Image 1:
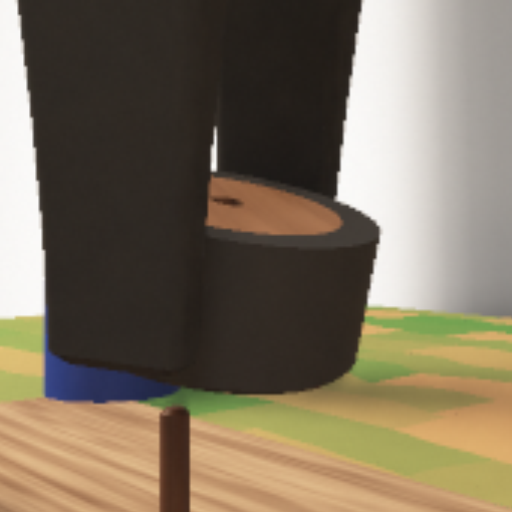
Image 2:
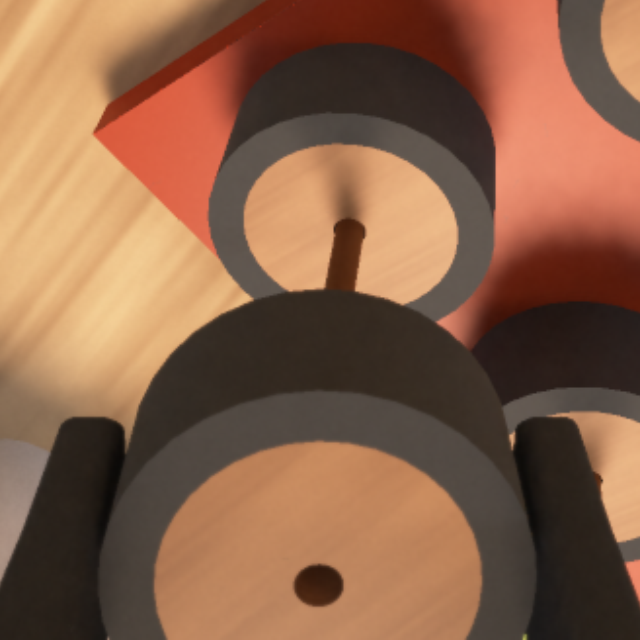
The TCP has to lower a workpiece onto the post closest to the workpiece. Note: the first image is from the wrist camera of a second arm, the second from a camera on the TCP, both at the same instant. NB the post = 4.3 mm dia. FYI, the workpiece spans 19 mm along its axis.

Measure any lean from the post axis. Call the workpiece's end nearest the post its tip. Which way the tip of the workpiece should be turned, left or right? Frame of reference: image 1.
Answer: It should be turned to the right.
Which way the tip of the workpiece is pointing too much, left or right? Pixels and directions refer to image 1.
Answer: It points too much to the left.
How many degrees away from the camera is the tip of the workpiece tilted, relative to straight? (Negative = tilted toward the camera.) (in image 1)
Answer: 13°
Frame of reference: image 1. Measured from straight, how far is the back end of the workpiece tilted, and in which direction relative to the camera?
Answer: 13°, toward the camera
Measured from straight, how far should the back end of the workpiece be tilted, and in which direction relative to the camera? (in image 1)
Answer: 13°, away from the camera
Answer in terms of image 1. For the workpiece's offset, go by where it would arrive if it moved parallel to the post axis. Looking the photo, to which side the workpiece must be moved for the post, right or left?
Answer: Left
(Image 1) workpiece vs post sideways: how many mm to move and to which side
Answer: 4.3 mm, left
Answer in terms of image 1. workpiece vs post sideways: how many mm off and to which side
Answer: 4.3 mm, right
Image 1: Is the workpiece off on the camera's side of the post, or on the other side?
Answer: the camera's side
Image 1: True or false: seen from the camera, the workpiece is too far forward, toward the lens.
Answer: True
